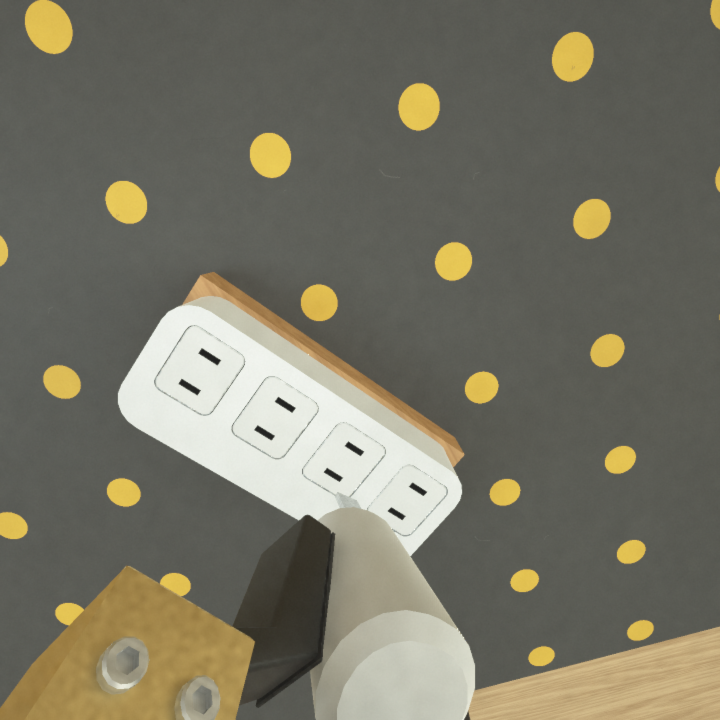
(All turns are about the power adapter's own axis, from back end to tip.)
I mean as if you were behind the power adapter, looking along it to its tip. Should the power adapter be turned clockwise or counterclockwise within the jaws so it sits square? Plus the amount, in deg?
12.8° clockwise

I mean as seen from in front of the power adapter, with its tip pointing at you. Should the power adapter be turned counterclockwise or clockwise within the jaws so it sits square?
Counterclockwise

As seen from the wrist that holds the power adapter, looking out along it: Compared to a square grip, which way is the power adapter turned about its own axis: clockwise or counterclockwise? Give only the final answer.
Counterclockwise
